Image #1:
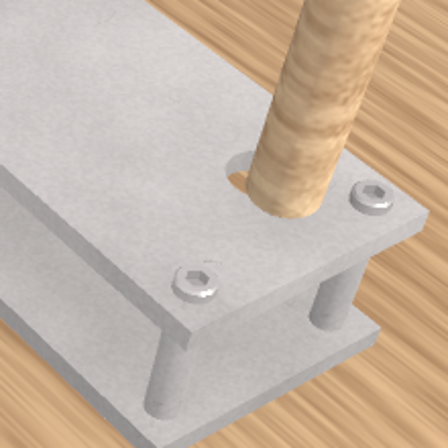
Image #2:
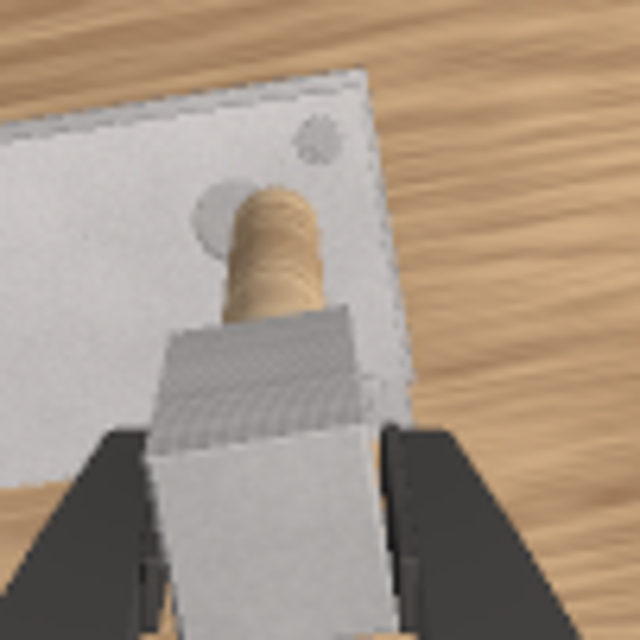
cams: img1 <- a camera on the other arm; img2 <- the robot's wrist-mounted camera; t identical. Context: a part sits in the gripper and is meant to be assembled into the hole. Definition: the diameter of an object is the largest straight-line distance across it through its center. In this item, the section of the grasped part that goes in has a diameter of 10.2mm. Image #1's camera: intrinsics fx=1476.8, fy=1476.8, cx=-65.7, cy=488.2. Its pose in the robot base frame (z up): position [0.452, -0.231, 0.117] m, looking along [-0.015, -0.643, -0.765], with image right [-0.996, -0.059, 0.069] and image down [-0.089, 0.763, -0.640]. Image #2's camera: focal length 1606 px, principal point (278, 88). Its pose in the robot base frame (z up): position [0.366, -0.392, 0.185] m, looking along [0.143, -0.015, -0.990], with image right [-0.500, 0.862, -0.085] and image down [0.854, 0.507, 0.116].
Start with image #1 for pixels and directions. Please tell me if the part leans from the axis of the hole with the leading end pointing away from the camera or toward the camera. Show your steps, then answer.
If it were straight, the part would be seen about 54° from end-on
It's seen about 48° from end-on
Its tail end leans 54 - 48 = 6° toward the camera, so its leading end points away from the camera
=> Away
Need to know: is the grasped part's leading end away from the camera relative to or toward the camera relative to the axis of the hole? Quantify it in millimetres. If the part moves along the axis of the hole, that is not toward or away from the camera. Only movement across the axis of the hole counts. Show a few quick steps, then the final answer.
Image #1: leading end at (282, 193), hole at (264, 175)
Image #2: leading end at (275, 227), hole at (236, 222)
Let g be the gap along the axis, d the offset away from image #1's camera, and s the offset to the right in image #1
s ≈ 3.0 mm
In image #1 it looks -1.7 mm out along the axis: 0.81 g + 0.59 d - 0.01 s = -1.7
In image #2 it looks 4.3 mm across the axis (right is positive): -0.96 d + 0.29 s = 4.3
Solving: g = 0.5 mm, d = -3.6 mm
=> 3.6 mm toward
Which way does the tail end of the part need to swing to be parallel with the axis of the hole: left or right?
Left
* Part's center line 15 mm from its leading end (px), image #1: (314, 104)
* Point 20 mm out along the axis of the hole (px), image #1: (303, 43)
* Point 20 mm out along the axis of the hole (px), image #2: (215, 259)
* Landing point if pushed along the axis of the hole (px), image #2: (275, 226)
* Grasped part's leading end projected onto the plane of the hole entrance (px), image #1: (281, 197)
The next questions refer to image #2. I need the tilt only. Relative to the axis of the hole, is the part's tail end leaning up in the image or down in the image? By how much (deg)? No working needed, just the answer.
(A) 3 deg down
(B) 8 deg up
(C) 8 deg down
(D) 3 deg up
A
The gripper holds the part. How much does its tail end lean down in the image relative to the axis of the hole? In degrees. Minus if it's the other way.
3
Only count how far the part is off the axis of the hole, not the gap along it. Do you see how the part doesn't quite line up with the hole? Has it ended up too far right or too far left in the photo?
It's ended up too far right.
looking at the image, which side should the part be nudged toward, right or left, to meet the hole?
left
